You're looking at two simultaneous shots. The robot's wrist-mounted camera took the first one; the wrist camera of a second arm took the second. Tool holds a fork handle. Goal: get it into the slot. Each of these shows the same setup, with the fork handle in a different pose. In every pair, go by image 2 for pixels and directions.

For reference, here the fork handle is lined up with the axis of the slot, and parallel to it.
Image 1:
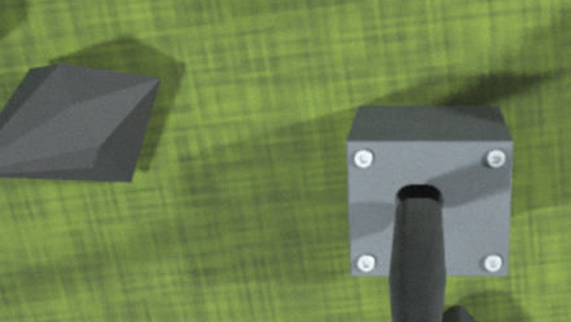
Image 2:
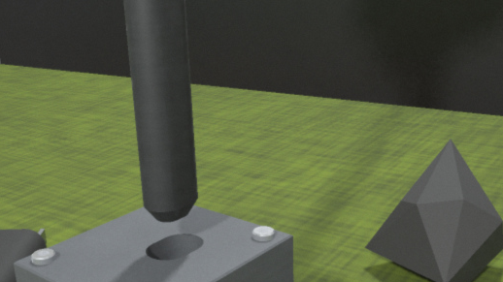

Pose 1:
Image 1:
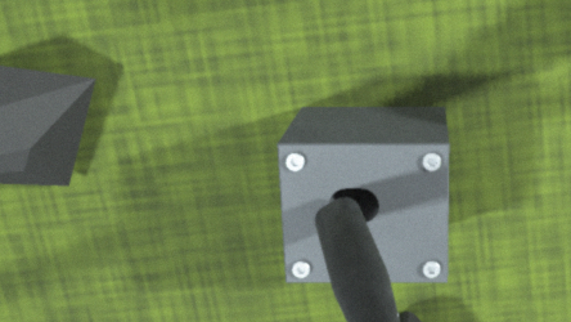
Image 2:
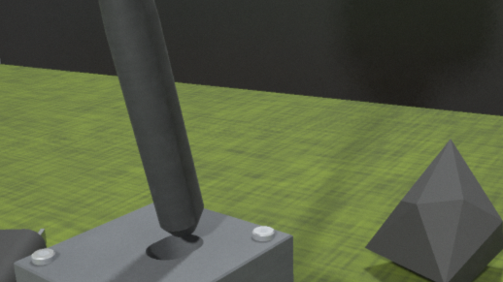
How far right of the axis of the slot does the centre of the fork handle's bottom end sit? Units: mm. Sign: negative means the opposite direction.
3
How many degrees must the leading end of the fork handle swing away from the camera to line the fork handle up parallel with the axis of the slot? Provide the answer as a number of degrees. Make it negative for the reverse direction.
-9
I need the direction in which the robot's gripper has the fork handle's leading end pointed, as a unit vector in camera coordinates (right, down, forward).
[0.19, 0.86, 0.48]
